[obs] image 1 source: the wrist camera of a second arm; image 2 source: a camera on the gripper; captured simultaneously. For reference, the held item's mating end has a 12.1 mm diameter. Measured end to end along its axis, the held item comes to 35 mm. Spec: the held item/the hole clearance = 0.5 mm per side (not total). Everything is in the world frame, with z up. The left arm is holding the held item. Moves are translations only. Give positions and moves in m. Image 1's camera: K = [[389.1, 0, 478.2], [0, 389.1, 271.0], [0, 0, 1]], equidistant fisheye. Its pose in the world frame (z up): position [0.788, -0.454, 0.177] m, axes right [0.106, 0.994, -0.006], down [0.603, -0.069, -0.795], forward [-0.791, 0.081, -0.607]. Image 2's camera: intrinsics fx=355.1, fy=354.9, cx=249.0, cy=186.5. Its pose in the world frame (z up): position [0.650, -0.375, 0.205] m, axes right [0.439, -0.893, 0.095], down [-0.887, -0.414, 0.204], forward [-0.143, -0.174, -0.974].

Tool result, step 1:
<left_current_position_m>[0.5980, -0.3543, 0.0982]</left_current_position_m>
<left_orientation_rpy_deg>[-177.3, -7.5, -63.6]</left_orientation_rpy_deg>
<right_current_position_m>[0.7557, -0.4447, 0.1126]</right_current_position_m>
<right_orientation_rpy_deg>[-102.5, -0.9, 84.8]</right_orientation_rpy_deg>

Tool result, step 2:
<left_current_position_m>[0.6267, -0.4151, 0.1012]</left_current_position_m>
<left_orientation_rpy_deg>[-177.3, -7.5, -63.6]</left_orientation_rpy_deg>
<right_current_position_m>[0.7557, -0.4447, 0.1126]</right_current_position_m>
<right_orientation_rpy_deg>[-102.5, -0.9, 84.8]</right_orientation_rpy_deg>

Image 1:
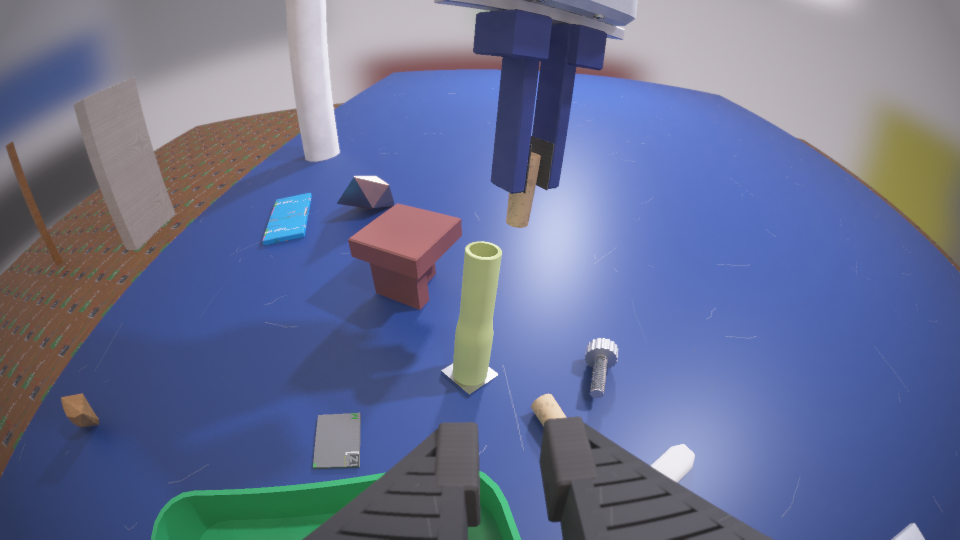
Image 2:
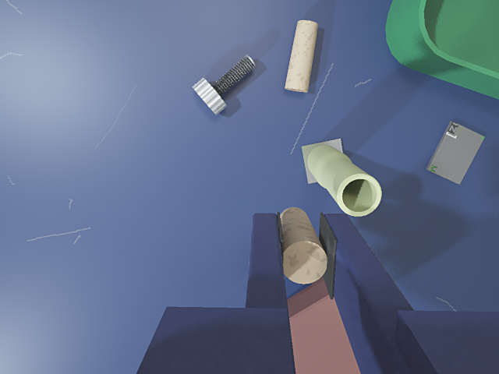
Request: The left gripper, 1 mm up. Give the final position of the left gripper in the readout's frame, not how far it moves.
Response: [0.6267, -0.4151, 0.1022]
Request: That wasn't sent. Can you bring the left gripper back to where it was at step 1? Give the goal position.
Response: [0.5980, -0.3543, 0.0982]
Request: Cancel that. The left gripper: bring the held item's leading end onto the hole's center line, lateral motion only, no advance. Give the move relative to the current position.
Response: [0.0187, -0.0182, 0.0035]
